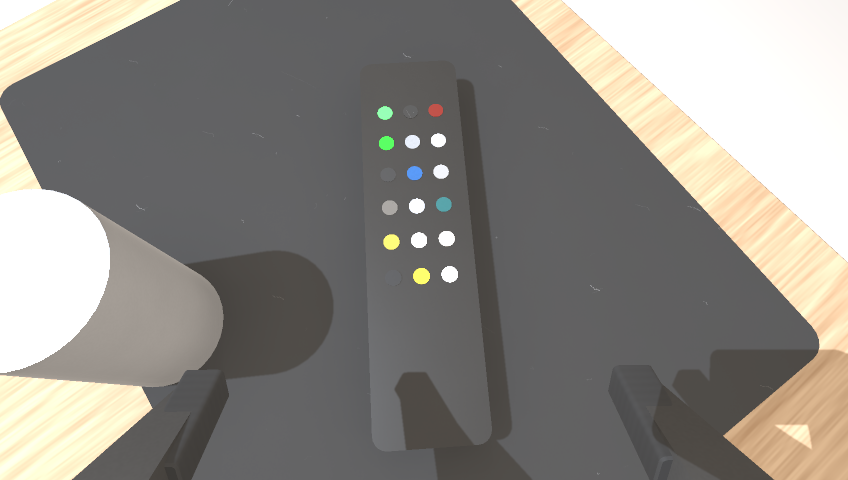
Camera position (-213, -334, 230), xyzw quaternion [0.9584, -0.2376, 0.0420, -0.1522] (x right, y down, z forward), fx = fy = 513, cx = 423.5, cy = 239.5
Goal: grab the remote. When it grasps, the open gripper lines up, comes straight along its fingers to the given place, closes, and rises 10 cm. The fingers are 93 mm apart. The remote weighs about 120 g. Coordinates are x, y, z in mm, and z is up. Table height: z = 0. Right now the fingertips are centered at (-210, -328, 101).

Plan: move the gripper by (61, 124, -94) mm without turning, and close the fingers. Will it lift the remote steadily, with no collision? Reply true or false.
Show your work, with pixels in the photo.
Open fingertips: (319, 105) and (505, 104)
Their height above the table: 7 mm
Way in: clear.
The fingers overlap it by 19 mm from their tips.
Width at the pads: 47 mm
Once gripped, the pads press on it head-on.
Weight: about 120 g
Center of mass: (418, 238)
The pads can hold that.
Answer: true

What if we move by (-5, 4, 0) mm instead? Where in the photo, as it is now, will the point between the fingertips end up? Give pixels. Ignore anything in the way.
(392, 376)

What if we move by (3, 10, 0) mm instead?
(410, 341)
